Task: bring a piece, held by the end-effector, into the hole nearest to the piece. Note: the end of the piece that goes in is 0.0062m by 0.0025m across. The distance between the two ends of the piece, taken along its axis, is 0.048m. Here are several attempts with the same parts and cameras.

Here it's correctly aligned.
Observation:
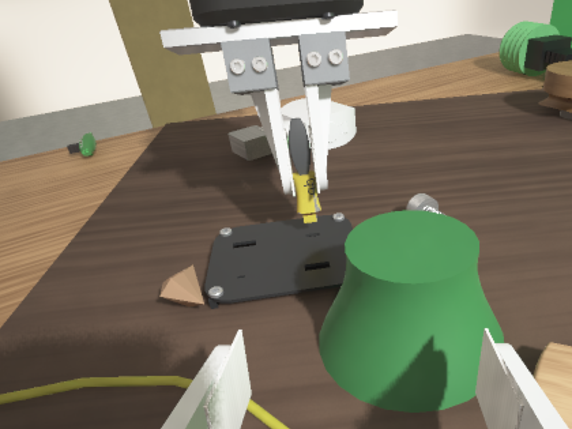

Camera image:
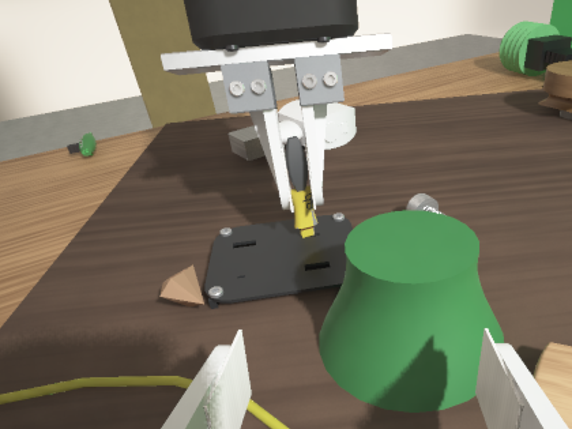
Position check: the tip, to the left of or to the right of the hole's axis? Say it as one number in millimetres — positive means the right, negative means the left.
-2.3

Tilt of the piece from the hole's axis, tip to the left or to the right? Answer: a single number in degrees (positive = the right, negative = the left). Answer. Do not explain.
0
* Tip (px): (307, 235)
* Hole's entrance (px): (312, 234)

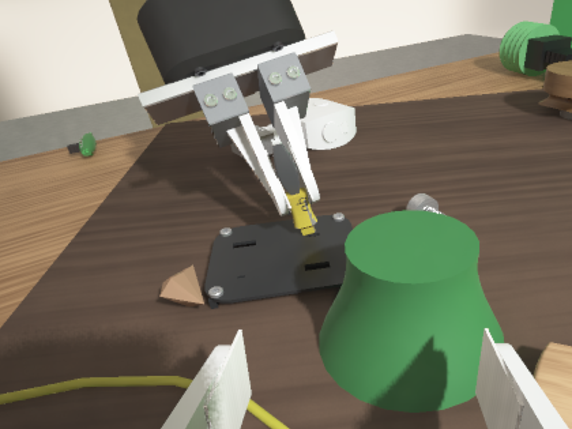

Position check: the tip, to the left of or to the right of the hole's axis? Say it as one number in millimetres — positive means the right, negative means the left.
-1.5

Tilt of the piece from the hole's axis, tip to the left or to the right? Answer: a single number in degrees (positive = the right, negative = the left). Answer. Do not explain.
9
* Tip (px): (309, 232)
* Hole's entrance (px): (312, 234)

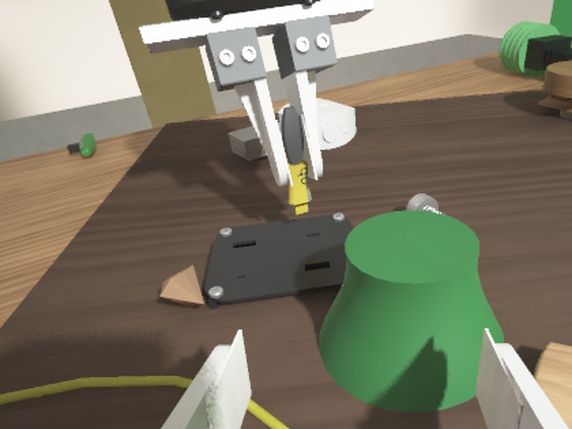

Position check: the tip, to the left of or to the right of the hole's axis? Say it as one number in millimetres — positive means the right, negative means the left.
-3.6

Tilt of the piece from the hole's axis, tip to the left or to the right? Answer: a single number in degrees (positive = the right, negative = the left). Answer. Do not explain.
-2
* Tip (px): (301, 212)
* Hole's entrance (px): (312, 234)
